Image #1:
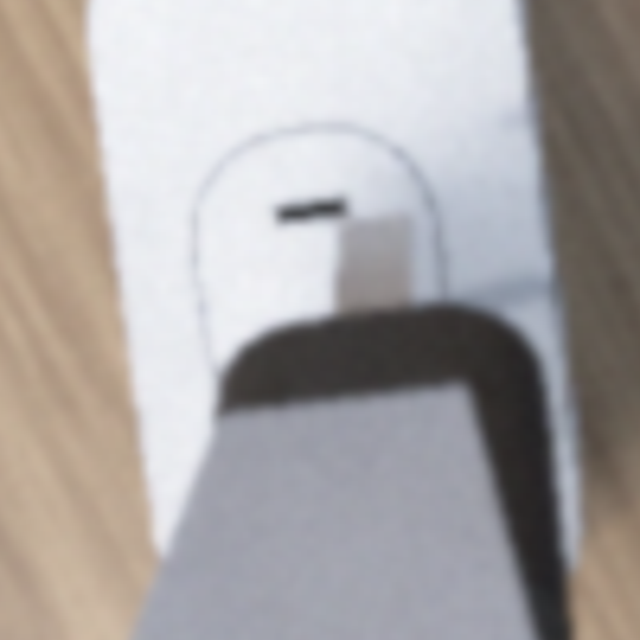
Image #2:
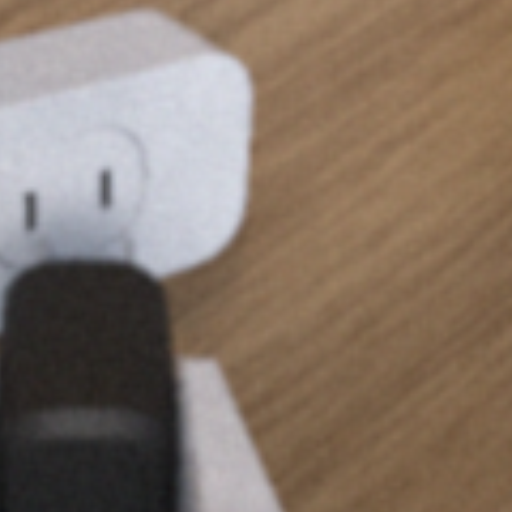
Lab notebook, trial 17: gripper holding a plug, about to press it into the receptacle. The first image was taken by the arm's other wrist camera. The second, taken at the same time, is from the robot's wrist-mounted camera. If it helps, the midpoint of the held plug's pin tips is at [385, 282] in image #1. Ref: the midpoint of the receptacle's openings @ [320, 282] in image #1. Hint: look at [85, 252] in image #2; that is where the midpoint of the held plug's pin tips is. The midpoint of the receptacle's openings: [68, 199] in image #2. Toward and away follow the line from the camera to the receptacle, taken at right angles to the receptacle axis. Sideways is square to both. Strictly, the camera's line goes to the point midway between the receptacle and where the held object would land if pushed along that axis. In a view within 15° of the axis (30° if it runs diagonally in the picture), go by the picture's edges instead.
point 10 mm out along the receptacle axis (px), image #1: [305, 294]
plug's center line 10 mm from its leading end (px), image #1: [386, 352]
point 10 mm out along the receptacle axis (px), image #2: [102, 231]
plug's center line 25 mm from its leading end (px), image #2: [85, 360]
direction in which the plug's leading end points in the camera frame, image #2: [0.00, -0.52, 0.85]
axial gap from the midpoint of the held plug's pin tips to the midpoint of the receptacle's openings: 5.4 mm
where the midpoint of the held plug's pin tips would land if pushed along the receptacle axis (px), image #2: [67, 235]
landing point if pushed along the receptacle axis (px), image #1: [391, 276]
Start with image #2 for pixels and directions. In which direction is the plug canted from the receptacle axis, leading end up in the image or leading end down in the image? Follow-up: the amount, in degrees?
24° up
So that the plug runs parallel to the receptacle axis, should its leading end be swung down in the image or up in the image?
down
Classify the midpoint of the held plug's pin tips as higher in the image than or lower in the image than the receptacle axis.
lower
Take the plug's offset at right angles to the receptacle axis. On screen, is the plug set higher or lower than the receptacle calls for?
lower
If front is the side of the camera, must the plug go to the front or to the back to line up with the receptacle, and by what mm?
To the front, 4.9 mm.
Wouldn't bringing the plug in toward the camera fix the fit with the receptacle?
Yes
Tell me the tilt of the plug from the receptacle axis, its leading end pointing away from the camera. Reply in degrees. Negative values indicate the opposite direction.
18
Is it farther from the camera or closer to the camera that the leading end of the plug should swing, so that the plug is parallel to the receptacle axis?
closer
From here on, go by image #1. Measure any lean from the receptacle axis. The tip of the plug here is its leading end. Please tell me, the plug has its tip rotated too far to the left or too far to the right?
Too far to the left.
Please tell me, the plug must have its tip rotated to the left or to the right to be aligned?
To the right.
